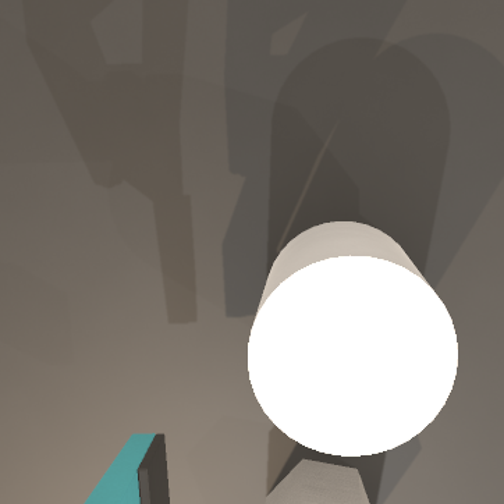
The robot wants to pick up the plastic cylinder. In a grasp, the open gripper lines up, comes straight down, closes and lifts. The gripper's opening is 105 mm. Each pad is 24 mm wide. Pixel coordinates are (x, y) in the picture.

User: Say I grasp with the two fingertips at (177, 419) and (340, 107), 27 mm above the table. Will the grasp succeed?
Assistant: No.
